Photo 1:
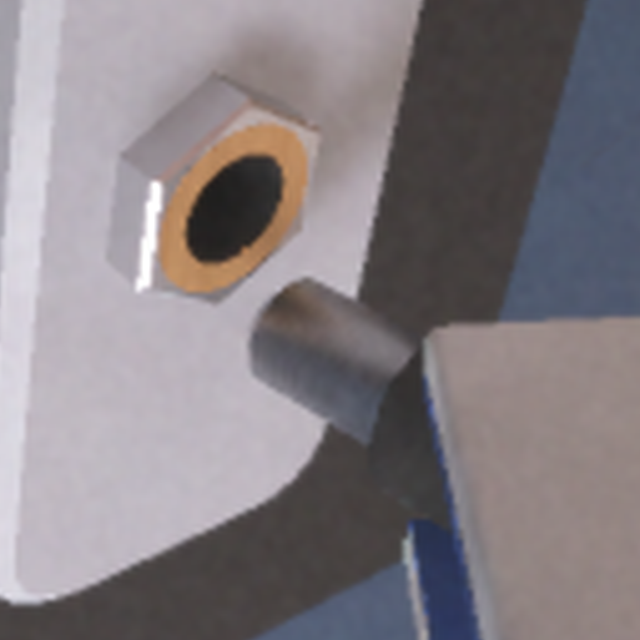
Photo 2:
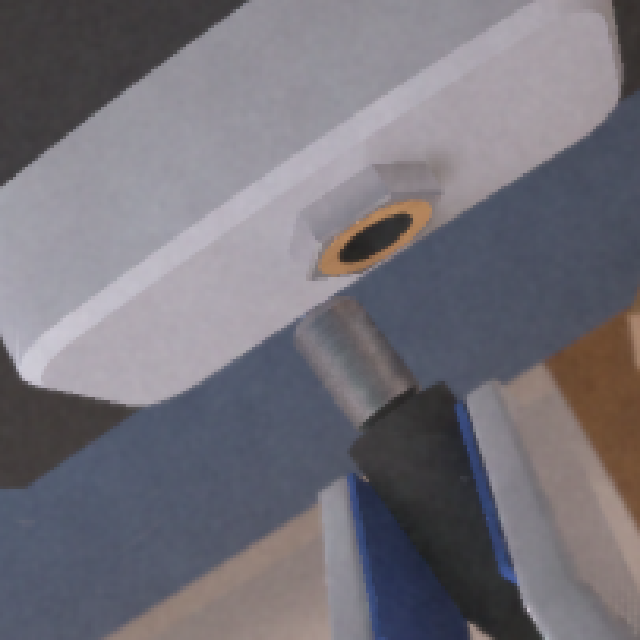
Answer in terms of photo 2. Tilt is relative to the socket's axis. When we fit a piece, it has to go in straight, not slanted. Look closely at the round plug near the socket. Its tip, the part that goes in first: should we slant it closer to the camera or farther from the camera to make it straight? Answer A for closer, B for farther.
B

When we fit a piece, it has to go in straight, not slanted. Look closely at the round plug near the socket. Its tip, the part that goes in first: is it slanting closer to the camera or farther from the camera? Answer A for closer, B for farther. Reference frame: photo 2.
A

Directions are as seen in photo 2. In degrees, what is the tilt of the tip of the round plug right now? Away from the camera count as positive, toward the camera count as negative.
-5.4°

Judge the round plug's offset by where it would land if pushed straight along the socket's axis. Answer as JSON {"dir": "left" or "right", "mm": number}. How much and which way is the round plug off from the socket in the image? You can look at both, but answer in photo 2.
{"dir": "left", "mm": 9.2}

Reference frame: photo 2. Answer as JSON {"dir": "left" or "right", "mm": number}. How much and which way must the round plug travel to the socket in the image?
{"dir": "right", "mm": 9.2}

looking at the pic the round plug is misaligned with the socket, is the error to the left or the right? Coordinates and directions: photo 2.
to the left

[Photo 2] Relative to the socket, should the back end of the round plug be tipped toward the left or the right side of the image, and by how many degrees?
Toward the left side, 6.5 degrees

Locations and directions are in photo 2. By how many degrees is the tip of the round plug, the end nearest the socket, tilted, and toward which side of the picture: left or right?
6.5° to the left

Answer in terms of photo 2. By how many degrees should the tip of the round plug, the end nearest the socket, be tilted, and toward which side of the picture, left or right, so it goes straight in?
6.5° to the right

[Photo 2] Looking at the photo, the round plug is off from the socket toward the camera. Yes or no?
No

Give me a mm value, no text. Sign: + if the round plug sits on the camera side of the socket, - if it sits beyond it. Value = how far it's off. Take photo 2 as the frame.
-5.2
